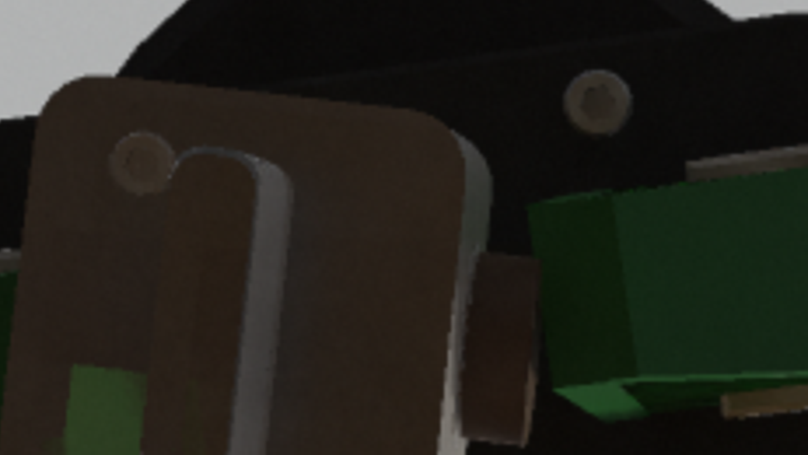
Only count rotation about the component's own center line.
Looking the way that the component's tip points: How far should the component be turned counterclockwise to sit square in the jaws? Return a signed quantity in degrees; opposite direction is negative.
-14
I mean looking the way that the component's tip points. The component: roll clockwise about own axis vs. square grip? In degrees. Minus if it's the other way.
-14
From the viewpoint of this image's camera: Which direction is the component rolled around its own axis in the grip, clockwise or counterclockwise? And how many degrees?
14 deg clockwise
